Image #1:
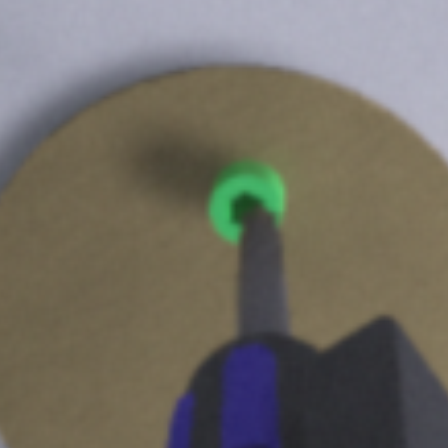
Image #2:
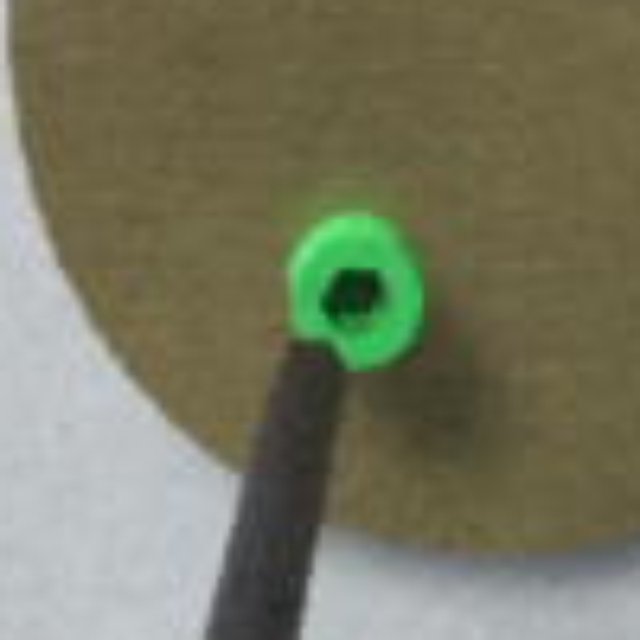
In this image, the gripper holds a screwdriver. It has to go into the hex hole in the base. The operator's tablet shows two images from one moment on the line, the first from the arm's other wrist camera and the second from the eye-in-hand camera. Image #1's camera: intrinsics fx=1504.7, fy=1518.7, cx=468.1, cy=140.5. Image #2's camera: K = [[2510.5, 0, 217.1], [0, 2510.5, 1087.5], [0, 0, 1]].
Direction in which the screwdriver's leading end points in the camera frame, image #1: [-0.14, -0.18, 0.97]
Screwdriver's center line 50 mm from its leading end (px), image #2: (260, 596)
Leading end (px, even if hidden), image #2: (312, 369)
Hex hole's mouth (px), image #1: (246, 210)
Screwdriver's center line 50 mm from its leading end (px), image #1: (262, 315)
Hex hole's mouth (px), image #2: (356, 302)
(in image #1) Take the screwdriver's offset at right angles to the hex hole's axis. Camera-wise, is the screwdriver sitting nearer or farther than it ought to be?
nearer
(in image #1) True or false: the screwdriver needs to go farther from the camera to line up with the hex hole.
True
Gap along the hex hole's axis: 0.0178 m
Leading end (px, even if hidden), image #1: (259, 224)
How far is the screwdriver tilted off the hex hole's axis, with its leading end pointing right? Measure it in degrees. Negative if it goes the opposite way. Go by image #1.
-2
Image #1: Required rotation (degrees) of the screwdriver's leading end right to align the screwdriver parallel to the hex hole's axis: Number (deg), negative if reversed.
+2
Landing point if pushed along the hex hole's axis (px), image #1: (262, 189)
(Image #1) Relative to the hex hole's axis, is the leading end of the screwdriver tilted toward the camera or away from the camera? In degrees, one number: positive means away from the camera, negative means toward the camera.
+6
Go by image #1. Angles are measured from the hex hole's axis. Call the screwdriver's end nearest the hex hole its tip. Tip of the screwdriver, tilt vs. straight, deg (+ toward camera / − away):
-6°
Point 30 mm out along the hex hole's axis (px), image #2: (366, 389)
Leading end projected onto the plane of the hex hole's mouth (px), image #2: (309, 319)
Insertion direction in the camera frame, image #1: [-0.10, -0.28, 0.95]
